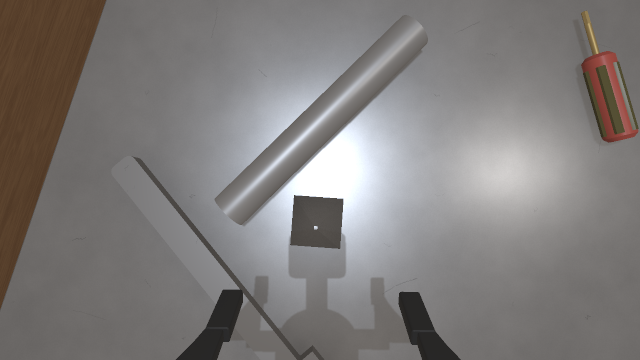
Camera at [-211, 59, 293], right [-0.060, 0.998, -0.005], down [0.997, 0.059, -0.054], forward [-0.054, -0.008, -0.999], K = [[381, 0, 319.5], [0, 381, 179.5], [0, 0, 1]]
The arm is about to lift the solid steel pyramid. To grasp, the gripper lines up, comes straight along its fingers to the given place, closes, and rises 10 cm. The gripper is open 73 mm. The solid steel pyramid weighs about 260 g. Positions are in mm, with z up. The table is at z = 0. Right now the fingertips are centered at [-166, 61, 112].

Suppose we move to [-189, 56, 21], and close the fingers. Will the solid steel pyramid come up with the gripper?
Yes
